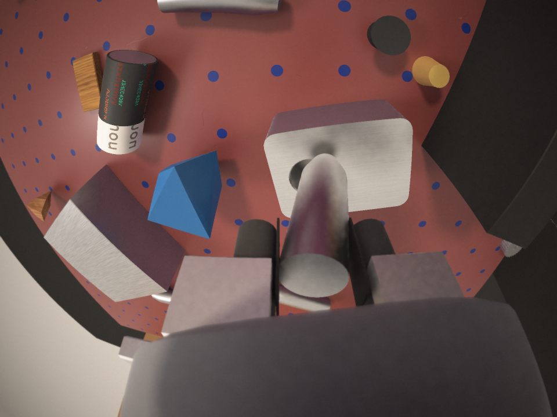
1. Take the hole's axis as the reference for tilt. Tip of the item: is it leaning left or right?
Right.
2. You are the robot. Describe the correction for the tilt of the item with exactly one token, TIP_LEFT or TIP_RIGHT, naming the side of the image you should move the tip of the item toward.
TIP_LEFT
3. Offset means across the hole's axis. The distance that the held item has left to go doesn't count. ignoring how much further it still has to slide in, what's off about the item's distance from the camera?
it's too close
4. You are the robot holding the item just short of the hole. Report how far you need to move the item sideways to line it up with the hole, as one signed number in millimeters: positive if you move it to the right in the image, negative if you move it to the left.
-8 mm
